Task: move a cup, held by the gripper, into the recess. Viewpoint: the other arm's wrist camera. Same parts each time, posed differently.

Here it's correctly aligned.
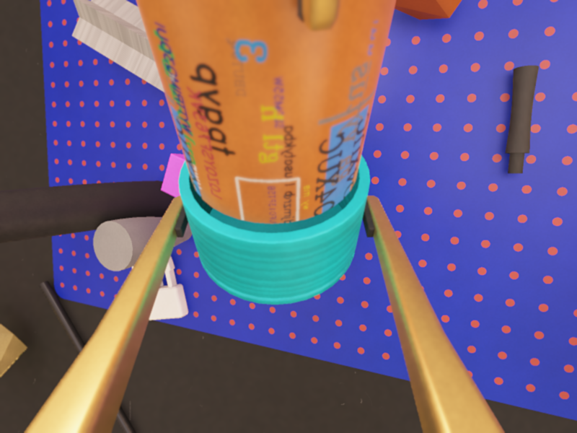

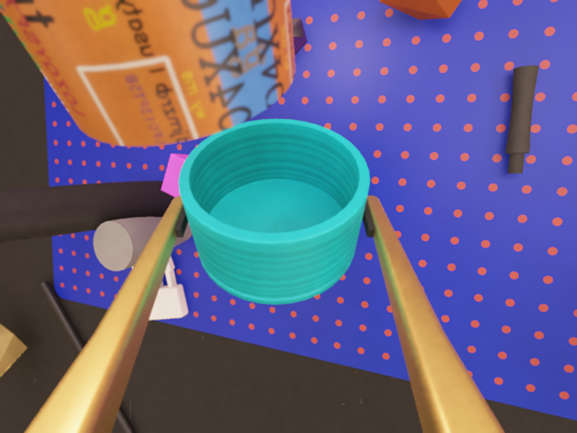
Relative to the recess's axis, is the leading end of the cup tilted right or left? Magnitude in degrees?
right, 7°

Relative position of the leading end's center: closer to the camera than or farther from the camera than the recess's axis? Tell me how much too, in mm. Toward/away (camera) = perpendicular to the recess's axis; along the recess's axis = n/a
closer, 4 mm

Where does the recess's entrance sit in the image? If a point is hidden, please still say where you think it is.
[274, 169]

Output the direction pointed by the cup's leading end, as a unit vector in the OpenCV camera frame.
[0.12, 0.69, 0.72]

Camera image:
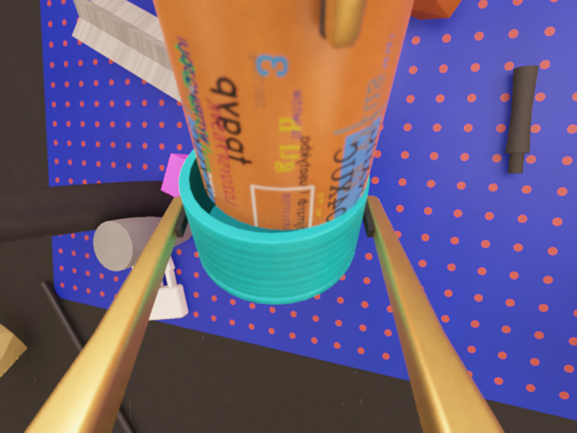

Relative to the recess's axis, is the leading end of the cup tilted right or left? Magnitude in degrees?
0°

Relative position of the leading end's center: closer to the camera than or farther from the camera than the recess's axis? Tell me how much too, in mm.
0 mm

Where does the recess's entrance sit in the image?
[274, 169]

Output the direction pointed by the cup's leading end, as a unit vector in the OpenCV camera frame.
[0.00, 0.69, 0.73]

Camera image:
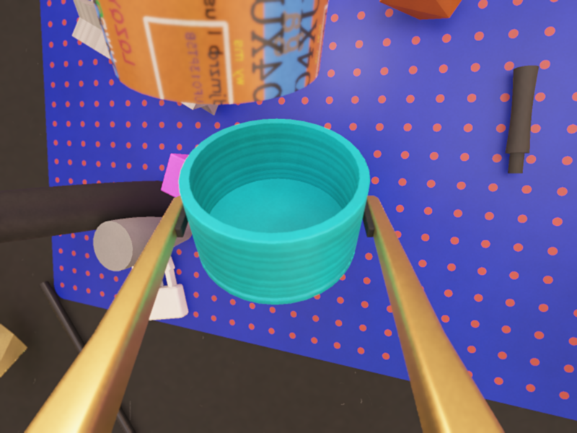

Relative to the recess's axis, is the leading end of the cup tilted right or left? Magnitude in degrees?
left, 3°

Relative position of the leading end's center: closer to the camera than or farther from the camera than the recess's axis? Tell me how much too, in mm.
farther, 6 mm

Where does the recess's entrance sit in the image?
[274, 169]

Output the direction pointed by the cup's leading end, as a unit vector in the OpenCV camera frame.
[-0.04, 0.75, 0.66]

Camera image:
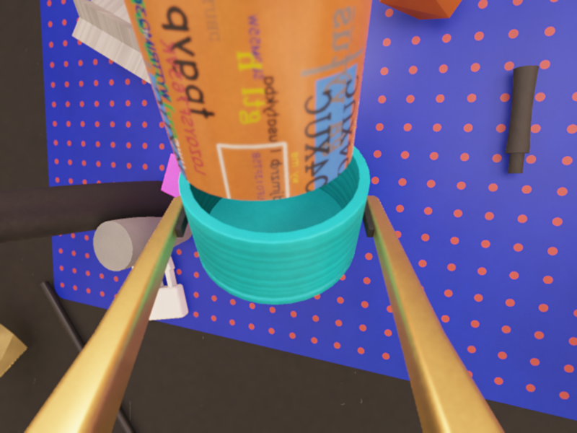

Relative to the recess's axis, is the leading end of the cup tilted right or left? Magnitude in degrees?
right, 2°

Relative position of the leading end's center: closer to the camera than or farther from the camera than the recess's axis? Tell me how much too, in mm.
closer, 1 mm

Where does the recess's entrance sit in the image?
[274, 169]

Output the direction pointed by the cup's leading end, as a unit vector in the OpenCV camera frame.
[0.04, 0.76, 0.65]

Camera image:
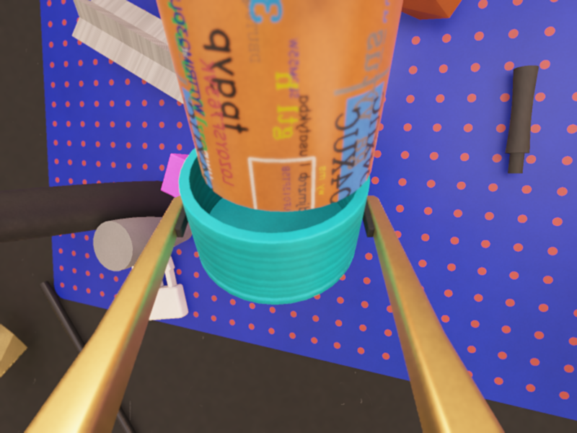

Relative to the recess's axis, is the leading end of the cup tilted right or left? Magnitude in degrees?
right, 1°

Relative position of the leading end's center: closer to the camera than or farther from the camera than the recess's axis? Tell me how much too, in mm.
closer, 1 mm

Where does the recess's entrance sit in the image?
[274, 169]

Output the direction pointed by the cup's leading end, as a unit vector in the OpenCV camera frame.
[0.03, 0.76, 0.65]

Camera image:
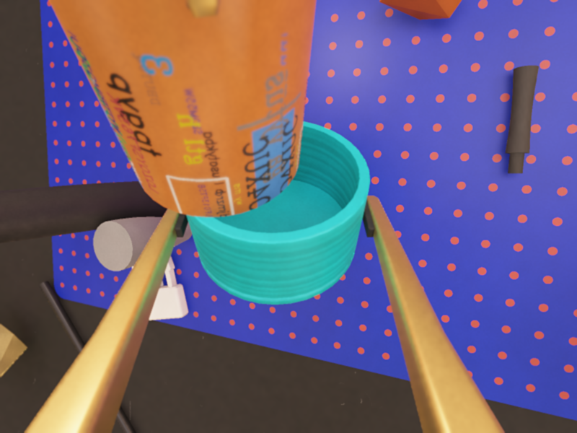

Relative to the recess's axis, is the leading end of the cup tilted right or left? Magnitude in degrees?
left, 1°

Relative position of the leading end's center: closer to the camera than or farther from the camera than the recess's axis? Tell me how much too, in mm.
farther, 7 mm

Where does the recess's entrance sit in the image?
[274, 169]

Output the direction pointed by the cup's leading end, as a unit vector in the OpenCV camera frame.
[-0.02, 0.62, 0.79]
